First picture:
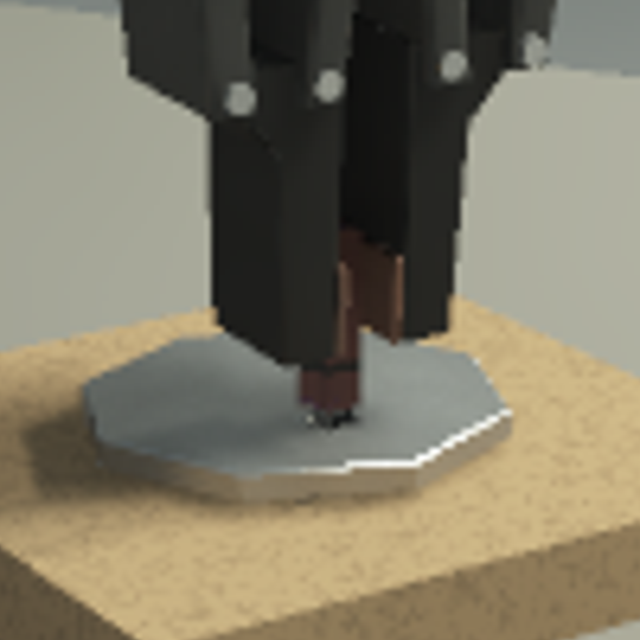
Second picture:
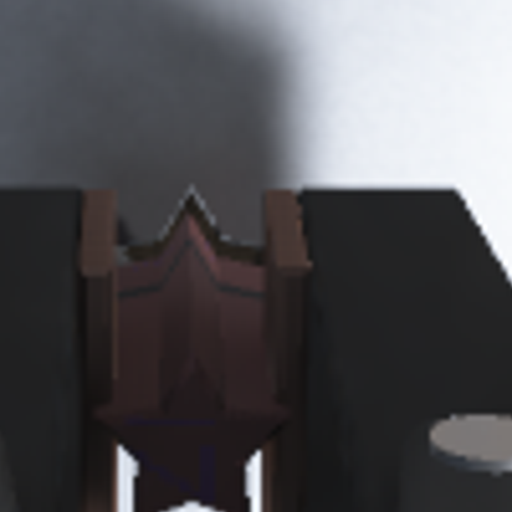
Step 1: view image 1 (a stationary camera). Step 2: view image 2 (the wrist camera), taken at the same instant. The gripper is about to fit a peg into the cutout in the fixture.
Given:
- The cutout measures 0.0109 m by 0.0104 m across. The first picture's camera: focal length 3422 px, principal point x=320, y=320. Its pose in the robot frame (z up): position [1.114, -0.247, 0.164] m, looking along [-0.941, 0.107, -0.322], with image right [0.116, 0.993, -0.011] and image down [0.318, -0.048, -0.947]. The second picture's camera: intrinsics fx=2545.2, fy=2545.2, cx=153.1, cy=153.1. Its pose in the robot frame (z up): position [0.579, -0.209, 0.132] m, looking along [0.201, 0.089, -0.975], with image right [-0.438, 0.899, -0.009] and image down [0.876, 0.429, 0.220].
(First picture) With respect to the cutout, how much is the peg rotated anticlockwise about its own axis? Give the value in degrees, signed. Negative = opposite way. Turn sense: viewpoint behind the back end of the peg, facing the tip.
0
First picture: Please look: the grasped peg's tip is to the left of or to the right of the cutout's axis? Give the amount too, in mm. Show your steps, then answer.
Tip at x=329, y=404, cutout at x=330, y=418
Gap along the axis ≈ 2.5 mm
Pushed straight in, it lands at x=329, y=419
Its miss has a component of 1.1 px to the left
Scale that way ≈ 6.41 px/mm
Offset = 1.1 / 6.41 = 0.2 mm
Answer: Left, 0.2 mm
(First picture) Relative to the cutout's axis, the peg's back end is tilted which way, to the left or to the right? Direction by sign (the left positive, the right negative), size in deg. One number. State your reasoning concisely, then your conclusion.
Tip at x=329, y=404
10 mm back along its center line: x=329, y=343
If it were straight, that would be at x=329, y=343
The difference has a component of 0.3 px to the right
At about 6.46 px/mm, that's 0.3 / 6.46 = 0.0 mm
Its back end leans asin(0.0 / 10) = 0° that way
Answer: 0
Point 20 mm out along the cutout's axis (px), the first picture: x=329, y=297
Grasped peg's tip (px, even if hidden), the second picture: x=188, y=291
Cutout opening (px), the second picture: x=191, y=280
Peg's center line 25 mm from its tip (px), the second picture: x=191, y=423
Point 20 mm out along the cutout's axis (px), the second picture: x=193, y=378
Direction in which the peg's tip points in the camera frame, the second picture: [0.01, -0.22, 0.97]
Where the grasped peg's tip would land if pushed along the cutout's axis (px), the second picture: x=188, y=280
